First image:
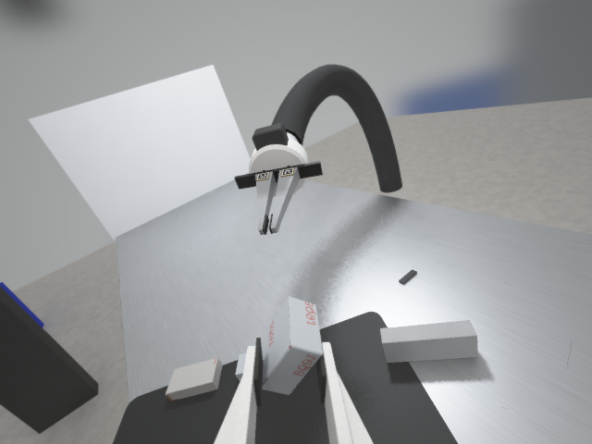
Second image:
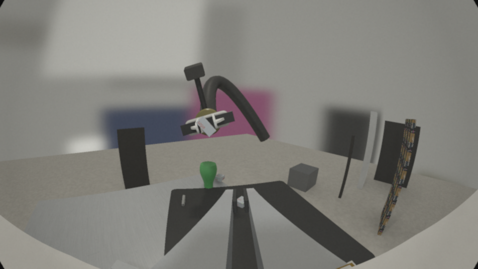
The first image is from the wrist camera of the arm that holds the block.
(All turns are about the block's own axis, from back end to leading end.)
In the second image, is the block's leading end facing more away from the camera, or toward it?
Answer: toward
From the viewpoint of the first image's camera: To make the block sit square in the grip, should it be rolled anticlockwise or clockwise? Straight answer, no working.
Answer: anticlockwise
